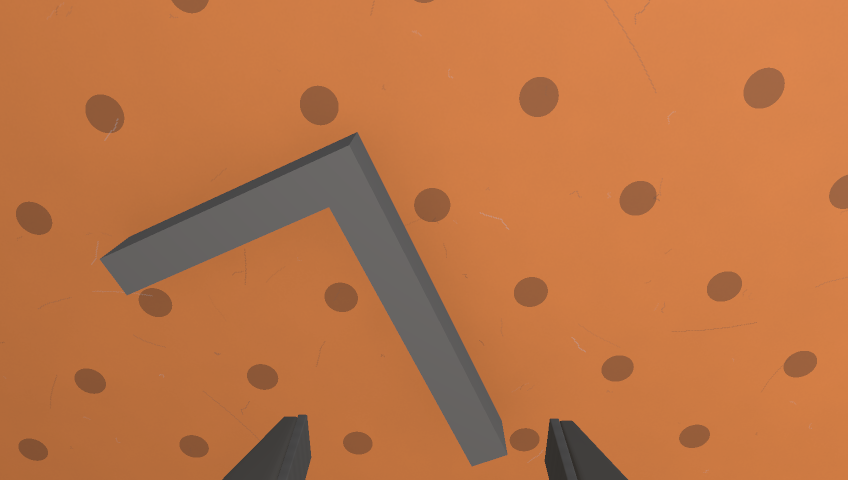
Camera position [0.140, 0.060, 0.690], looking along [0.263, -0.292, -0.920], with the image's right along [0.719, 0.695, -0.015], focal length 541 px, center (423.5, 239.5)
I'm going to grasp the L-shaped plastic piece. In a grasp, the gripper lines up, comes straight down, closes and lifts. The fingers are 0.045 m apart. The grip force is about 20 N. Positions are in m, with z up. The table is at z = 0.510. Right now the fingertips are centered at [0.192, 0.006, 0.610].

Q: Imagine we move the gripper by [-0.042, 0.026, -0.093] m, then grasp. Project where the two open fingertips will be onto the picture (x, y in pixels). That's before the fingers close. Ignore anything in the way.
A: [319, 100] and [463, 101]

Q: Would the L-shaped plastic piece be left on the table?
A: Yes.

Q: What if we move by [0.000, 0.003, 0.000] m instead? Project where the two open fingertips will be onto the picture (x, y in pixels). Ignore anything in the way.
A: [320, 426] and [558, 430]
